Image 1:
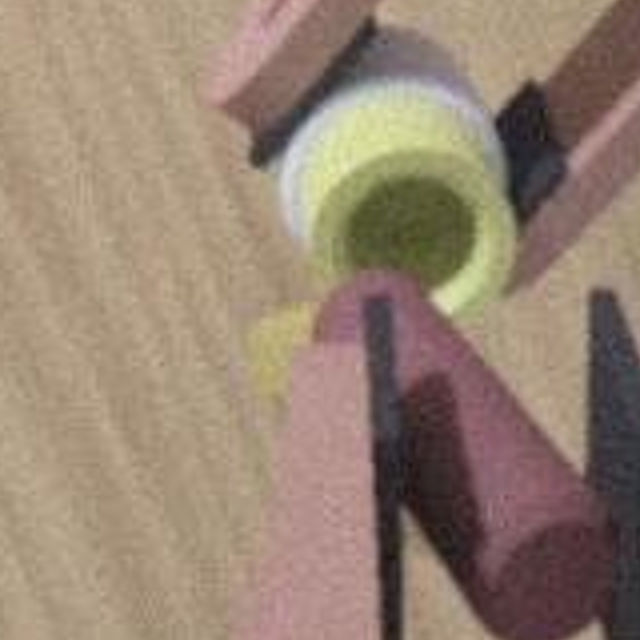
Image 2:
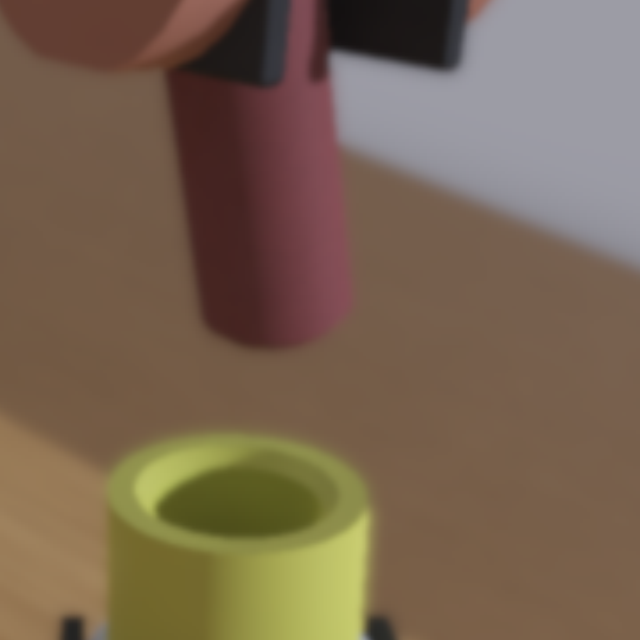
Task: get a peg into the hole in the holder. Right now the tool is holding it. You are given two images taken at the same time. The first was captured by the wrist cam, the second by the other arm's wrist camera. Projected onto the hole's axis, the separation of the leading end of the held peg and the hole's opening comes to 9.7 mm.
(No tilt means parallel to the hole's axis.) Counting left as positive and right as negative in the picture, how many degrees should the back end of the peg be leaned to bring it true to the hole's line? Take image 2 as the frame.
-8°
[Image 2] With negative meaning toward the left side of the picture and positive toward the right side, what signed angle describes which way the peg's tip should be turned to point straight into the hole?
-8°
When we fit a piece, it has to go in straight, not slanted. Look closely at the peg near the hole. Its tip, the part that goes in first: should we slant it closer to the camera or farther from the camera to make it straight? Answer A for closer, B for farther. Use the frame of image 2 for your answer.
A
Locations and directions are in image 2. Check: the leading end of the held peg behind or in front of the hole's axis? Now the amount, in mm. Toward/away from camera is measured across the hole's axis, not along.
behind, 4.2 mm
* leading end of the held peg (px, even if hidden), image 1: (368,325)
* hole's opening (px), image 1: (413,246)
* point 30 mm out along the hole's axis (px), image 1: (476,455)
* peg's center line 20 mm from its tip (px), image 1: (471,466)
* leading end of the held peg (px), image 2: (277,319)
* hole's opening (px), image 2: (236,489)
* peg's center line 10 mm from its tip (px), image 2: (259,173)
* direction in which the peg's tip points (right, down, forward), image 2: [0.16, 0.86, 0.48]
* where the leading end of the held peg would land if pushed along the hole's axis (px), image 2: (271,460)
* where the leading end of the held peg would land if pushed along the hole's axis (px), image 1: (355,266)
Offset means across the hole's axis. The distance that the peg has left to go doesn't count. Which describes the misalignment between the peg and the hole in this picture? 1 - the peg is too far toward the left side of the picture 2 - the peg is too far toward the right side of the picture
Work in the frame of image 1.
1
